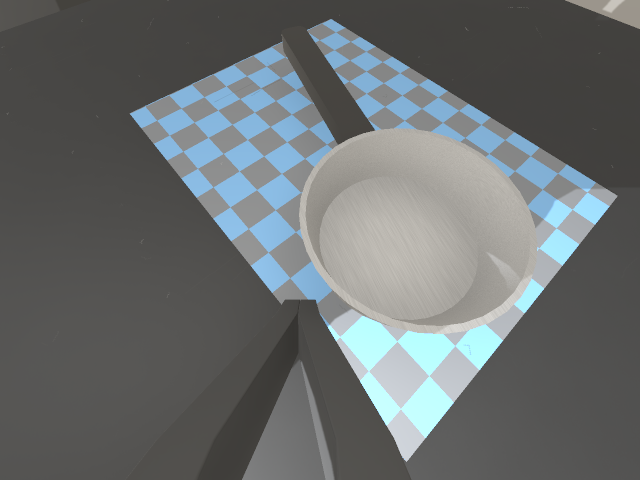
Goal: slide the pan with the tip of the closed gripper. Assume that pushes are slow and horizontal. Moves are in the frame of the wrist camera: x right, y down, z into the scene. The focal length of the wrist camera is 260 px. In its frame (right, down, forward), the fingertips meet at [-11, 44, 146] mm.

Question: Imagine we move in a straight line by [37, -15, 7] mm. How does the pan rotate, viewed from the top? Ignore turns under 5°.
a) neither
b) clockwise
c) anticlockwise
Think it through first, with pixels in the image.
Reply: The push goes from [300, 317] to [364, 288].
In the image, it goes mostly right.
The center of mass is at [391, 214]. Projected to the push's height, it's at [390, 218].
The push's line passes below the center of mass.
Pushing right, below the center of mass, turns it counterclockwise.
Answer: c
